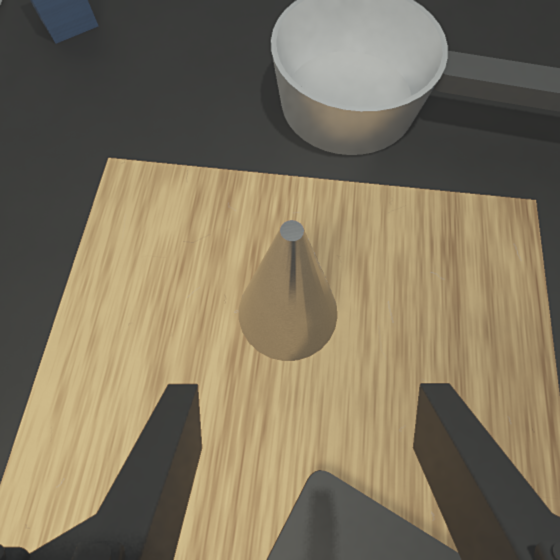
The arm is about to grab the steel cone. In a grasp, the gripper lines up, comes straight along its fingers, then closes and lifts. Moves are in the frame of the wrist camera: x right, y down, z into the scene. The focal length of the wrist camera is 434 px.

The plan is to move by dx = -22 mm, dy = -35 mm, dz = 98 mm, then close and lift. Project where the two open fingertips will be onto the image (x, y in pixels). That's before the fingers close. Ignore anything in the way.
(191, 281) and (306, 280)

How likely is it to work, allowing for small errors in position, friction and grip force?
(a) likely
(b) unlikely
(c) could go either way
b

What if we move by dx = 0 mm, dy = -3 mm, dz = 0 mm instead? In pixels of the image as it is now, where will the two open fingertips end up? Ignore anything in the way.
(200, 407) and (415, 406)
